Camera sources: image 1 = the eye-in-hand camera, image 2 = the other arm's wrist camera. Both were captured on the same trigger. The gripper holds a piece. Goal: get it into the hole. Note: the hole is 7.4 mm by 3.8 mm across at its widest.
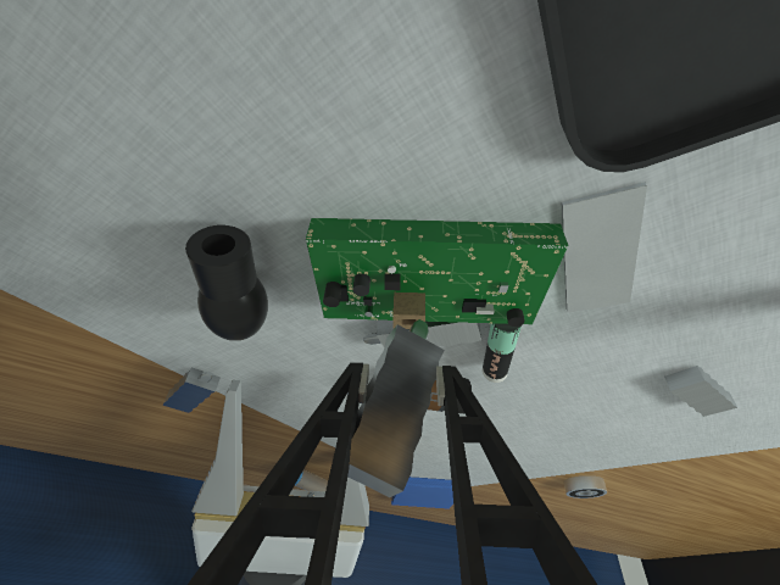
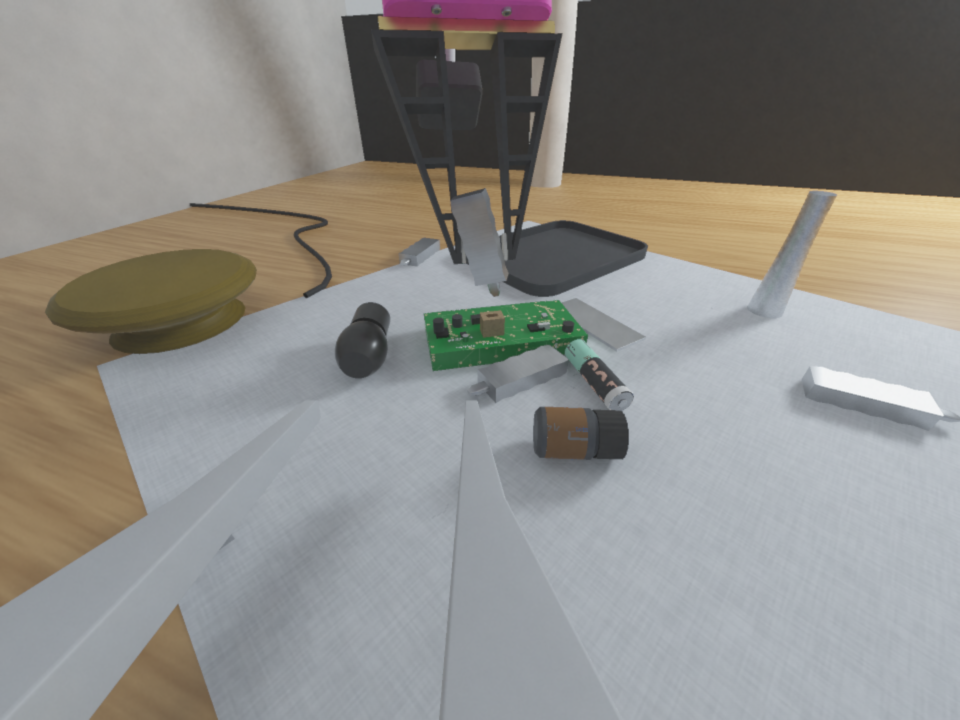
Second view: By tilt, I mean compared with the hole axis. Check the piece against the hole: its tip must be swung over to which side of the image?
Left
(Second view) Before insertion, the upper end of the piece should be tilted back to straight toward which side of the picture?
Right
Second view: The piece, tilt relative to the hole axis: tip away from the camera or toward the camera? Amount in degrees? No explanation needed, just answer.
toward, 1°
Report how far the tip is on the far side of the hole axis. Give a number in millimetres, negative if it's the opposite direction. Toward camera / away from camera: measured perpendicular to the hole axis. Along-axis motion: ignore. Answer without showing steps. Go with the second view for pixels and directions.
11.2
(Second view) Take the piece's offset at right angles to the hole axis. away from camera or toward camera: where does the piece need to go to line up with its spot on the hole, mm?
toward camera, 11.2 mm
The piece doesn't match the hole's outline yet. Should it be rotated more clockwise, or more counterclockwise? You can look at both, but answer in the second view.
It should be rotated more counterclockwise.
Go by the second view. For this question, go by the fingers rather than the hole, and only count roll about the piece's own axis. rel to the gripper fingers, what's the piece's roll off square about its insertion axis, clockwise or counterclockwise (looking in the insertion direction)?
clockwise
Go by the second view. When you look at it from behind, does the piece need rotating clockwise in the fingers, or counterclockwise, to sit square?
counterclockwise
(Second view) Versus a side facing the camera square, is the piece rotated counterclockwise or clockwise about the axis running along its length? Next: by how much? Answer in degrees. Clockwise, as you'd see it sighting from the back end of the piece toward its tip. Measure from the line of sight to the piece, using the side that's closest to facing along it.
Hard to tell from this view: probably between 40° clockwise and 2° counterclockwise. A closer look or another angle would help.
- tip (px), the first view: (422, 322)
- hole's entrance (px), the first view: (408, 322)
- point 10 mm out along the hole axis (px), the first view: (408, 342)
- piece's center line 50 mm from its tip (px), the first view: (380, 443)
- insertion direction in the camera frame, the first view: [0.04, -0.76, 0.65]
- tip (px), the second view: (496, 296)
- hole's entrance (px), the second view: (492, 315)
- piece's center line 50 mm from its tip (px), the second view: (473, 215)
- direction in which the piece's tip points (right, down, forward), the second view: [0.27, 0.80, 0.54]
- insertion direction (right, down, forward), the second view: [0.00, 0.81, 0.59]
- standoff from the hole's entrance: 7.4 mm
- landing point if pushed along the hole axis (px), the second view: (496, 306)
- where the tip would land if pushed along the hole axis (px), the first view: (422, 307)
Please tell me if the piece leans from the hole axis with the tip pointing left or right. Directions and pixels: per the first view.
right
